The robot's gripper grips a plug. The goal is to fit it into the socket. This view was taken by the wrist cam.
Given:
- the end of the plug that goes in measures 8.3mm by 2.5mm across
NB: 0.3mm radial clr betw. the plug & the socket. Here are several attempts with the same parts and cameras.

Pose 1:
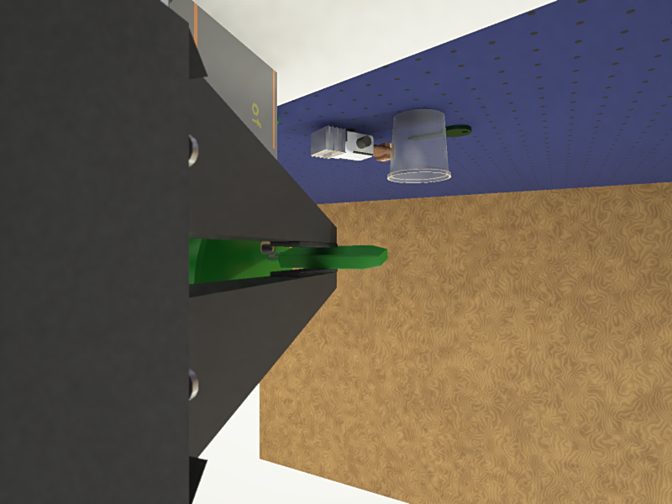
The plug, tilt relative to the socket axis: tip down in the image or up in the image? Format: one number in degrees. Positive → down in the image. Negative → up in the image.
0
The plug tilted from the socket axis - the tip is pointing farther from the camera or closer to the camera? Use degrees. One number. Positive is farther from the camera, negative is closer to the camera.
4
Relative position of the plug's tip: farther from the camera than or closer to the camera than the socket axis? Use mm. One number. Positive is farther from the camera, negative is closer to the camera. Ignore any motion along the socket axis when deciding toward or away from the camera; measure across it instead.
4.0
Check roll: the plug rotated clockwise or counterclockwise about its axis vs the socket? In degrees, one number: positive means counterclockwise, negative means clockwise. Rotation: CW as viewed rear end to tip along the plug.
16
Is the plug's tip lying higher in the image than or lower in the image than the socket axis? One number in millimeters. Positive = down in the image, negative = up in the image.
3.6
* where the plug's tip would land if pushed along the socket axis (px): (271, 256)

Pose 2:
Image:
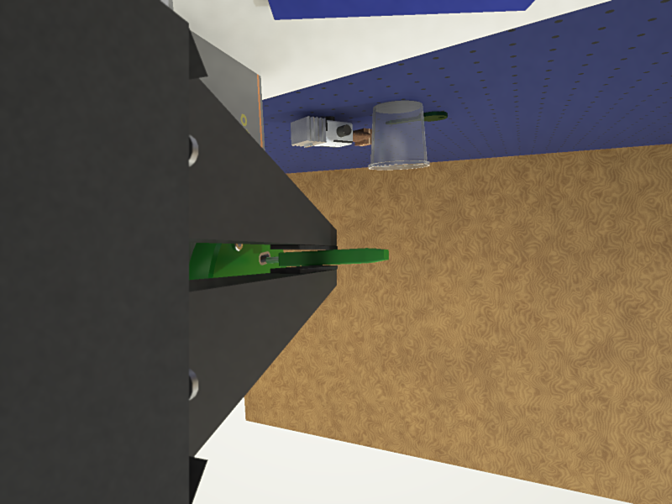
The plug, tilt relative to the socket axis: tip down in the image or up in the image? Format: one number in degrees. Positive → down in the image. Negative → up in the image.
2
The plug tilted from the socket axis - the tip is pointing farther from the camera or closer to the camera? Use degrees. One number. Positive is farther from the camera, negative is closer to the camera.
2
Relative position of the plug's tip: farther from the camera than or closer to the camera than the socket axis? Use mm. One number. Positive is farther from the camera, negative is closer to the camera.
-6.5
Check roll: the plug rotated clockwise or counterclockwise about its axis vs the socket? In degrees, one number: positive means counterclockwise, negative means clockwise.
-6
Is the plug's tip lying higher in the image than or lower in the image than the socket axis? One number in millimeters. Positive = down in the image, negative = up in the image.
0.9
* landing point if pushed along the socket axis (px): (257, 260)

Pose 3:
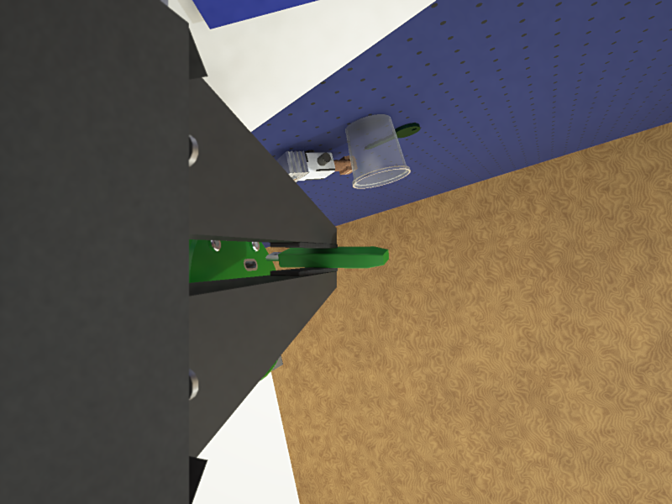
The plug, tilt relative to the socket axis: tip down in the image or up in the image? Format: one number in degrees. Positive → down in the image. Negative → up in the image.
-14
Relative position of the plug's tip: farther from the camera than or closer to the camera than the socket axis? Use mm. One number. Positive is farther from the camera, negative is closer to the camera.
-5.0
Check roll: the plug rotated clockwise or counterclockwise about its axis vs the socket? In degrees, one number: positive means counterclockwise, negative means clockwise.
13
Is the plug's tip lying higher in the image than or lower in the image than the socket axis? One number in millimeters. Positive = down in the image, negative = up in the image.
-1.1
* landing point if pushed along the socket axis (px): (244, 263)

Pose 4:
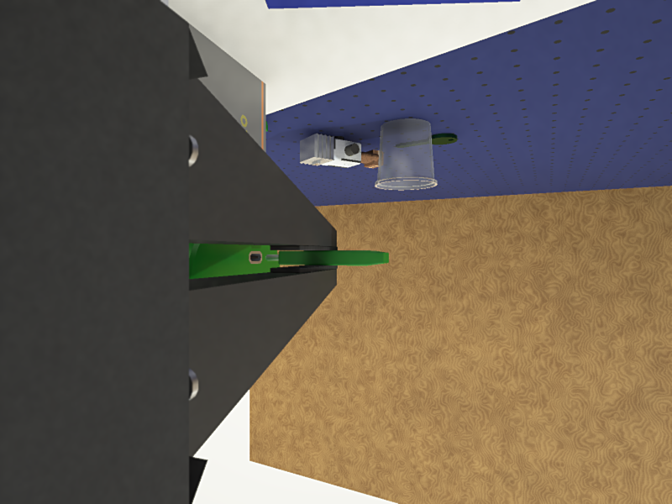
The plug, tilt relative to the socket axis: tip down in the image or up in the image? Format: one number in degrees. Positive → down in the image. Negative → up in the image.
0
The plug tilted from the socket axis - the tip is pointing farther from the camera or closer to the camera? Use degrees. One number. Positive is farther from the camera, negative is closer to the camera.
0
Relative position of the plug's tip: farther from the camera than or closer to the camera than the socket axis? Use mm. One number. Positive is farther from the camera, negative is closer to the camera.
0.0
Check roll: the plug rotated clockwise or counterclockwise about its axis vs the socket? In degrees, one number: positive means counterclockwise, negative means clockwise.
0
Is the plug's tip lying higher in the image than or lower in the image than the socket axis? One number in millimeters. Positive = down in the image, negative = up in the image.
0.0
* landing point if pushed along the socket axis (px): (255, 257)

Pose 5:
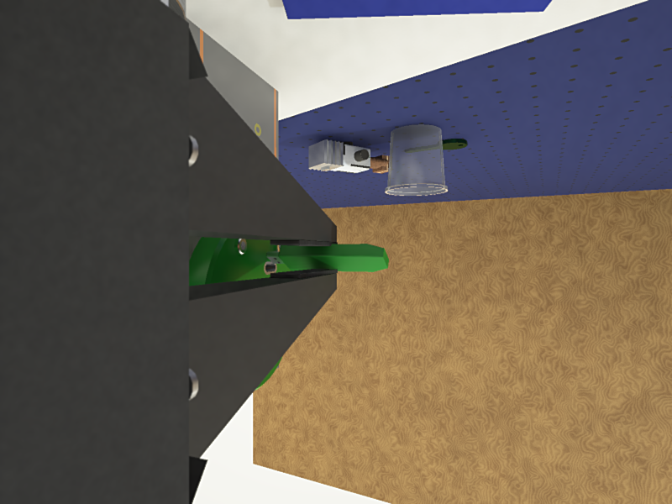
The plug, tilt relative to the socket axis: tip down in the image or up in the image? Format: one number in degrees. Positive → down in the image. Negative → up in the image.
0
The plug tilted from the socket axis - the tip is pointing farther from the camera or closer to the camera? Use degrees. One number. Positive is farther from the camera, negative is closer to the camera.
0
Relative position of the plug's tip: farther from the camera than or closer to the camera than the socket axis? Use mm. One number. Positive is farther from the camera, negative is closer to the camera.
-0.5
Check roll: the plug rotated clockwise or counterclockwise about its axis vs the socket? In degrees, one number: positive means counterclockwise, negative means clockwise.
-27
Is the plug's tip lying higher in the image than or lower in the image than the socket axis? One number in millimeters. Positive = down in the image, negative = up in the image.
-4.2
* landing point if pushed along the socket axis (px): (270, 257)
